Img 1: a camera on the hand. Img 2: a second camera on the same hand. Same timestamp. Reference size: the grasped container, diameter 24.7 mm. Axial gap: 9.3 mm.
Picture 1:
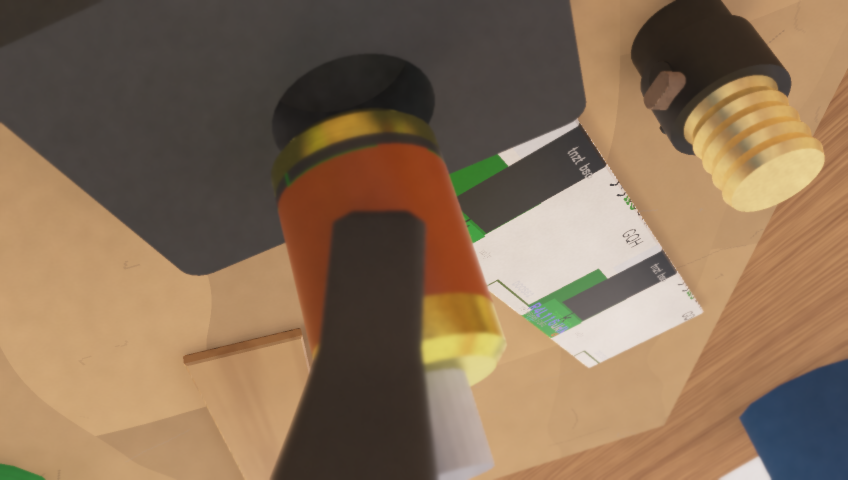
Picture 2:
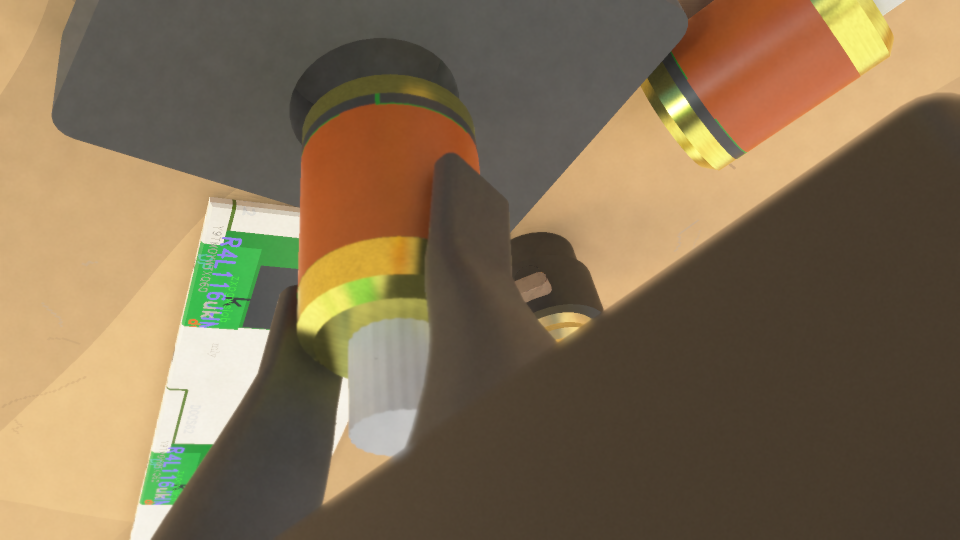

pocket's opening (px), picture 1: (355, 118)
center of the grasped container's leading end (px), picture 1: (351, 151)
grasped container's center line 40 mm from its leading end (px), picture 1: (427, 412)
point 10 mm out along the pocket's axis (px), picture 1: (370, 165)
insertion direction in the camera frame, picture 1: [-0.28, -0.80, 0.54]
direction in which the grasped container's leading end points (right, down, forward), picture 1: [-0.28, -0.87, 0.41]
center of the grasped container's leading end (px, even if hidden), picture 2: (388, 128)
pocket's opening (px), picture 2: (375, 109)
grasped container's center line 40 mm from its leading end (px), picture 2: (399, 368)
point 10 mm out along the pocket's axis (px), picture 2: (384, 152)
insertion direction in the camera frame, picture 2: [-0.20, -0.74, 0.64]
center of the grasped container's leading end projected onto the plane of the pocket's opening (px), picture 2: (380, 88)
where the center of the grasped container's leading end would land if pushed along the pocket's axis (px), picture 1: (338, 106)
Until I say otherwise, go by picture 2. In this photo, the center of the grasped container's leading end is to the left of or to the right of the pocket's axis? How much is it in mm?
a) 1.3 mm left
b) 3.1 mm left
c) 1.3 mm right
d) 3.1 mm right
c
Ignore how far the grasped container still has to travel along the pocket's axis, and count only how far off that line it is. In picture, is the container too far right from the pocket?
Yes
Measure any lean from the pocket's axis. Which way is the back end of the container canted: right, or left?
It's canted left.
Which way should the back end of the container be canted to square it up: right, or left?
It should be canted right.
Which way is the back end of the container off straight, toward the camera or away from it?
Away from the camera, by 4.9°.
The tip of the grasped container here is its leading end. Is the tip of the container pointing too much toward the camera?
Yes
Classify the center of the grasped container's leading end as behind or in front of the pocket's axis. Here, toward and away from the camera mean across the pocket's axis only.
in front
